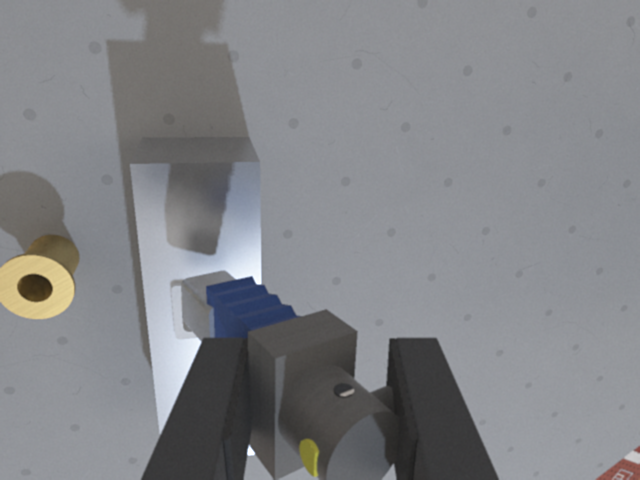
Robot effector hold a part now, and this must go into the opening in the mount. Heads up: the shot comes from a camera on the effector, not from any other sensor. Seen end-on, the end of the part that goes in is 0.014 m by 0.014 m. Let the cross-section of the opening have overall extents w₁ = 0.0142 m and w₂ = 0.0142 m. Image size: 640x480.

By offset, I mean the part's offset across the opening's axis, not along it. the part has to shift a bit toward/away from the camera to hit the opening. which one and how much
away, 13.3 mm

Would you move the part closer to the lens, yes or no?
No

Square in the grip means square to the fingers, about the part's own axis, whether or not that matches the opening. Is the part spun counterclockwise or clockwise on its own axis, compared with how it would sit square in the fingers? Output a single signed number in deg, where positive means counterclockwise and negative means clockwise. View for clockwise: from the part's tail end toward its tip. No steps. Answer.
-2

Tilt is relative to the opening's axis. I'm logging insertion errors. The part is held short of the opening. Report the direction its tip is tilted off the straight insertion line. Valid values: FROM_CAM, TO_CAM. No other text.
FROM_CAM

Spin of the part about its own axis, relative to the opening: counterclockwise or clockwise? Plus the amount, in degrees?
clockwise, 1 degree

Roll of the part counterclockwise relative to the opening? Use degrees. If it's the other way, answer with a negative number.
-1

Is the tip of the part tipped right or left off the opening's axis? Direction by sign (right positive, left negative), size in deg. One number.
-22
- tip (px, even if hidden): (205, 295)
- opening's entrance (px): (205, 311)
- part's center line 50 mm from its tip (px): (299, 389)
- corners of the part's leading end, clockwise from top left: (180, 279), (226, 269), (227, 311), (183, 322)
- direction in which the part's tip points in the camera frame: [-0.56, -0.30, 0.77]
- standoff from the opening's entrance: 13.9 mm
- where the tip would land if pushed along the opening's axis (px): (204, 273)
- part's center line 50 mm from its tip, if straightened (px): (208, 422)
